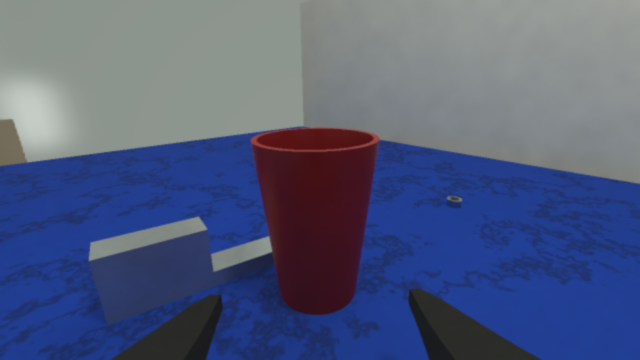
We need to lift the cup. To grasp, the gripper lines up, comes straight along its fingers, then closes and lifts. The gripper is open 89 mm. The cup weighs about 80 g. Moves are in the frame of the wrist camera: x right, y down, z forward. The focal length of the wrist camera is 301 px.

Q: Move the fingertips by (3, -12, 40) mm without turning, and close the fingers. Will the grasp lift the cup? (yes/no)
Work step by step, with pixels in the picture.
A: Open fingertips: (247, 254) and (393, 250)
Their height above the table: 47 mm
Way in: clear.
The fingers overlap it by 6 mm from their tips.
They meet a corner or a slope.
That's too steep for friction to hold.
Answer: no

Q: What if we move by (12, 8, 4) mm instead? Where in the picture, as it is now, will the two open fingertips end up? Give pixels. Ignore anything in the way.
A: (249, 314) and (430, 309)

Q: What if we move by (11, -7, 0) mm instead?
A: (245, 286) and (432, 281)

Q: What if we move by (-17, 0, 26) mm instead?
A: (207, 281) and (365, 277)

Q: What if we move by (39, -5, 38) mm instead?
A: (307, 266) and (453, 262)

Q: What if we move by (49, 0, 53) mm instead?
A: (323, 267) and (459, 264)

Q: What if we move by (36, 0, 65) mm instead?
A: (305, 262) and (433, 259)

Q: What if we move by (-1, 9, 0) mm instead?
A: (220, 319) and (407, 314)
